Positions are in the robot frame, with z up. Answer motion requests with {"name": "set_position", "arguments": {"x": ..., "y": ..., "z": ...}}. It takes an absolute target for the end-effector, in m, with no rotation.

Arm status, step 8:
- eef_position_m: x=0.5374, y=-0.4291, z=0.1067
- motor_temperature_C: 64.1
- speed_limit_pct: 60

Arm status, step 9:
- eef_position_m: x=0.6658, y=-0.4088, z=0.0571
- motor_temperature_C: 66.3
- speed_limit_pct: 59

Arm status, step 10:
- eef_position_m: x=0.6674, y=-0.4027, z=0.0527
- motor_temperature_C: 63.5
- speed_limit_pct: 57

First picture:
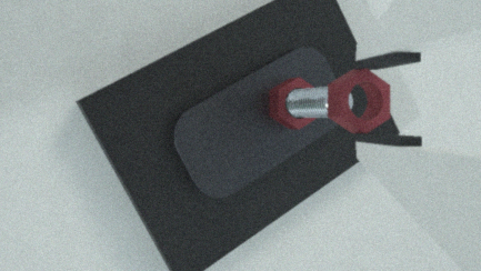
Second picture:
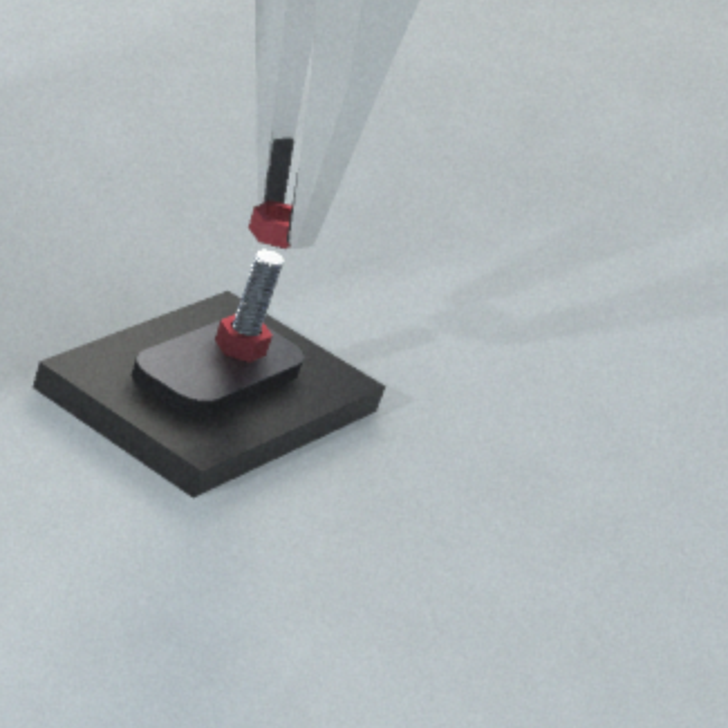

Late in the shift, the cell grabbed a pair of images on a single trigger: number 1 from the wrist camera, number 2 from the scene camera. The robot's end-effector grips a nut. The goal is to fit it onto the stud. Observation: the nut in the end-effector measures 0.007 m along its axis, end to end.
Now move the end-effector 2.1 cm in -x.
{"name": "set_position", "arguments": {"x": 0.6464, "y": -0.4027, "z": 0.0527}}

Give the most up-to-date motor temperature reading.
63.5 C
